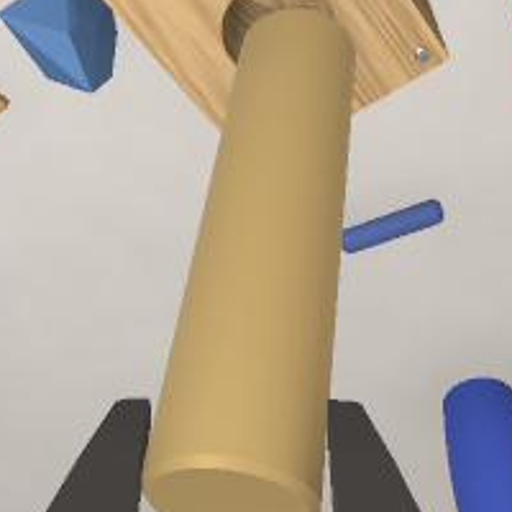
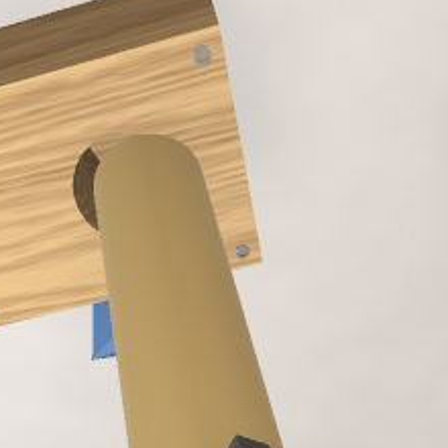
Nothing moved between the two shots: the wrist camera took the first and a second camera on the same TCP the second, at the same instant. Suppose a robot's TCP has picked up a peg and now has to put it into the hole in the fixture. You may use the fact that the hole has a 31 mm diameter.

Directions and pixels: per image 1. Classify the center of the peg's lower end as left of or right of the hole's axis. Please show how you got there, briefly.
Tip at (298, 53), hole at (279, 32)
Gap along the axis ≈ 3.9 mm
Pushed straight in, it lands at (298, 46)
Its miss has a component of 18.3 px right
Scale that way ≈ 3.74 px/mm
Offset = 18.3 / 3.74 = 4.9 mm
=> Right
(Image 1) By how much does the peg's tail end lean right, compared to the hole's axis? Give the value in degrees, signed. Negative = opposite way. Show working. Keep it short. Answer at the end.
Tip at (298, 53)
50 mm back along its center line: (277, 189)
If it were straight, that would be at (305, 161)
The difference has a component of 29.5 px left
At about 4.54 px/mm, that's 29.5 / 4.54 = 6.5 mm
Its tail end leans asin(6.5 / 50) = 7° that way, so its tip points right
=> -7
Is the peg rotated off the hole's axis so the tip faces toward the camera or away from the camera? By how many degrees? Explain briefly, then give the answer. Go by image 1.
If it were straight, the peg would be seen about 28° from end-on
It's seen about 38° from end-on
Its tail end leans 38 - 28 = 10° away from the camera, so its tip points toward the camera
=> Toward, 10 deg
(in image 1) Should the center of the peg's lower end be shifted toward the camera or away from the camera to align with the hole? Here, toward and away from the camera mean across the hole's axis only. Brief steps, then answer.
Image 1: tip at (298, 53), hole at (279, 32)
Image 2: tip at (148, 184), hole at (128, 190)
Let g be the gap along the axis, d the offset away from image 1's camera, and s the offset to the right in image 1
s ≈ 4.9 mm
In image 1 it looks 5.7 mm out along the axis: 0.45 g + 0.89 d - 0.02 s = 5.7
In image 2 it looks 5.5 mm across the axis (right is positive): 0.98 d + 0.22 s = 5.5
Solving: g = 4.0 mm, d = 4.5 mm
=> Toward
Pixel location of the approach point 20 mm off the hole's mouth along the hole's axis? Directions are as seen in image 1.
(280, 68)
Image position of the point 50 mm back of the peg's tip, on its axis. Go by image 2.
(175, 309)
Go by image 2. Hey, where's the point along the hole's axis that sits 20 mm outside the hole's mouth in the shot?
(127, 223)
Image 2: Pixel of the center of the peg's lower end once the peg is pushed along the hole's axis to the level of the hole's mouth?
(148, 178)
